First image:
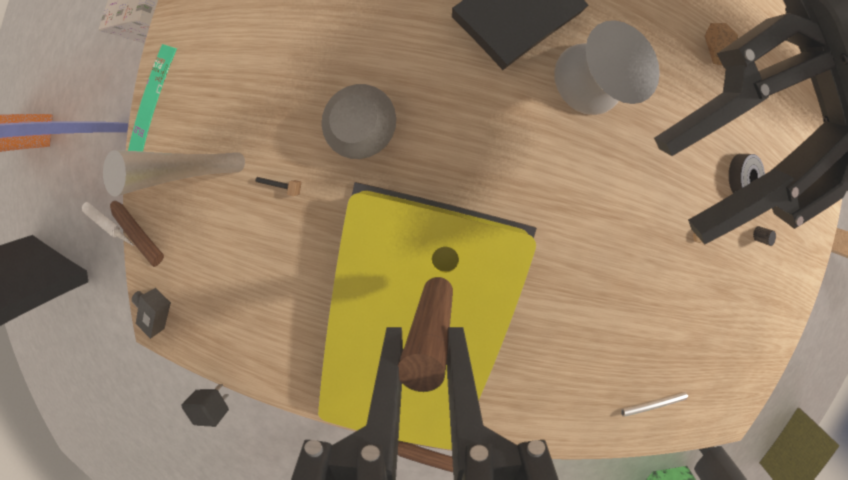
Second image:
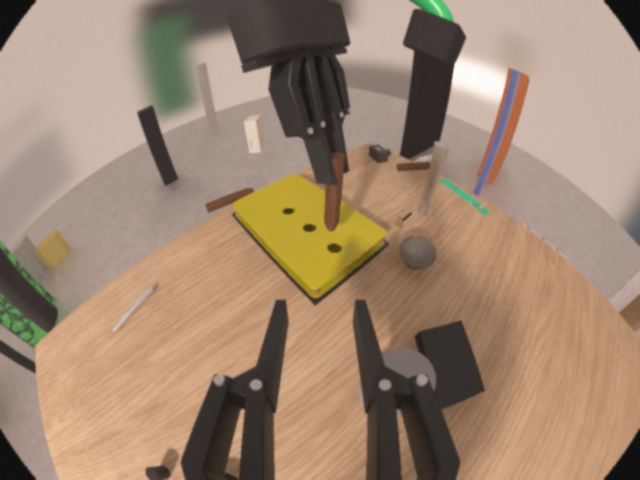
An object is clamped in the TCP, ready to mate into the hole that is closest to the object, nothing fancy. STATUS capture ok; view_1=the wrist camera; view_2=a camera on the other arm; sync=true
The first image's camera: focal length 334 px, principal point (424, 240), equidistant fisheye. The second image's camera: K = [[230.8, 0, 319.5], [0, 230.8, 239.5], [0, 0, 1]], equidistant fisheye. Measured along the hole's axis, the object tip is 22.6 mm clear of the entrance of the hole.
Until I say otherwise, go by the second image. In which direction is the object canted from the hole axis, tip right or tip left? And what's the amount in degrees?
Left, 2°
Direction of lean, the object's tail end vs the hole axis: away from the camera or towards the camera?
Away
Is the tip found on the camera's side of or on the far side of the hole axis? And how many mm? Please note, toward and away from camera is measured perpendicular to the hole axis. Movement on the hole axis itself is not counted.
Far side, 6.8 mm
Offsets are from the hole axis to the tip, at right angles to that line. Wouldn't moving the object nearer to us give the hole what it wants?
Yes
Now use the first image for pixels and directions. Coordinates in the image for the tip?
(439, 284)
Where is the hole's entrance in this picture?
(445, 259)
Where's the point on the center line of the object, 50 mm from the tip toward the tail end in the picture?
(430, 326)
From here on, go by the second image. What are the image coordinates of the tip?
(330, 228)
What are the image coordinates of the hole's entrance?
(334, 247)
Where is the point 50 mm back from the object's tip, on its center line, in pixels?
(333, 188)
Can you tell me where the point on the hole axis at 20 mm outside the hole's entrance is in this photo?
(335, 234)
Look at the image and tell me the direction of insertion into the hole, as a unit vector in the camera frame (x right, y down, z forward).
[0.02, 0.68, 0.73]
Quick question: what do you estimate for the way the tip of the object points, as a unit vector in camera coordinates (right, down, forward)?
[-0.02, 0.72, 0.70]
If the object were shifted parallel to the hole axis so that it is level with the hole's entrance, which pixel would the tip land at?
(330, 242)
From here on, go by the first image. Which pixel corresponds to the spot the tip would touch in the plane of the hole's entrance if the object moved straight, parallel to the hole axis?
(439, 271)
